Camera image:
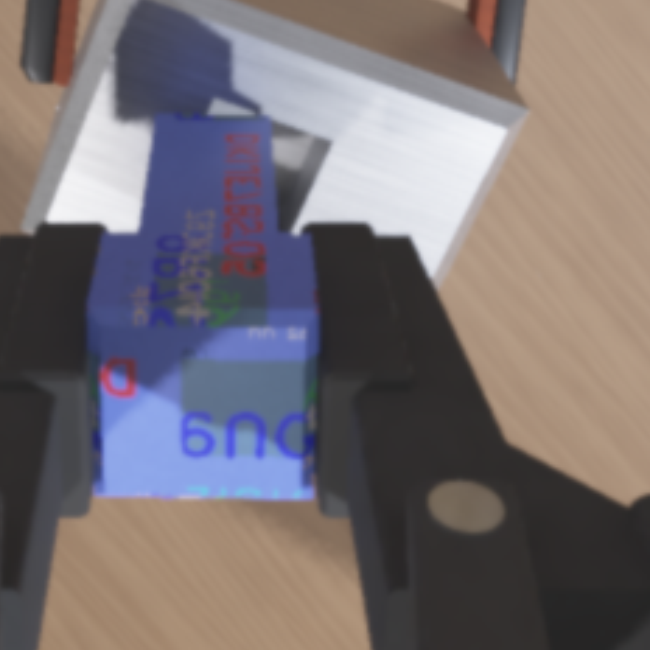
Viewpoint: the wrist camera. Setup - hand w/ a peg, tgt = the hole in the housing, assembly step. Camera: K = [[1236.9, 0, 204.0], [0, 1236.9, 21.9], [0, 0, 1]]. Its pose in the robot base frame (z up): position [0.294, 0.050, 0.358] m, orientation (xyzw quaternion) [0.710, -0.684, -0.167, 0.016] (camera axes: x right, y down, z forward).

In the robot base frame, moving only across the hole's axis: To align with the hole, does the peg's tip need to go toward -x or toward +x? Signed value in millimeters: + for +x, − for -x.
-1

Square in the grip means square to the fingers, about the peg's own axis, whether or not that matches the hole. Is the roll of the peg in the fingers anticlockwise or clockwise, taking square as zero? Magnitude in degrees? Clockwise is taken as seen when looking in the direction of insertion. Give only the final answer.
0°

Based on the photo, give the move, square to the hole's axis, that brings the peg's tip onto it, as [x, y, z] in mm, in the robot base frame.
[-1.4, -4.1, -1.0]

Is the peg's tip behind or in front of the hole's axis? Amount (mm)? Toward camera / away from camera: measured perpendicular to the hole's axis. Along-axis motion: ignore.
2 mm in front

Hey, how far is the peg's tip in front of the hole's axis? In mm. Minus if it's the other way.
2

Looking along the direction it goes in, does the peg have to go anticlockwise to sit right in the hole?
No

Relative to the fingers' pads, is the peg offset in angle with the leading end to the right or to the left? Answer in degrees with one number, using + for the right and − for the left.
1

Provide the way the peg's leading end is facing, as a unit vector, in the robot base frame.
[0.08, 0.19, -0.98]

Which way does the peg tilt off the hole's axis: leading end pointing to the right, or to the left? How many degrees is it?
1° right
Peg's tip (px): (212,166)
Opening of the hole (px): (250,174)
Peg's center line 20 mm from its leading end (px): (208,259)
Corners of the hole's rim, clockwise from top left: (214,98), (334,141), (285,248), (168,207)
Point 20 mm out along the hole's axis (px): (258,265)
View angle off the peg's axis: 26°
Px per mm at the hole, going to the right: 9.0
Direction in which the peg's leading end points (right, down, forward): [0.02, -0.33, 0.94]
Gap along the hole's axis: 1 mm
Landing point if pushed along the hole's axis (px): (212,162)
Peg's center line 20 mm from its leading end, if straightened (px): (214,257)
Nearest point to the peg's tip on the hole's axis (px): (250,178)
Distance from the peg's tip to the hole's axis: 4 mm
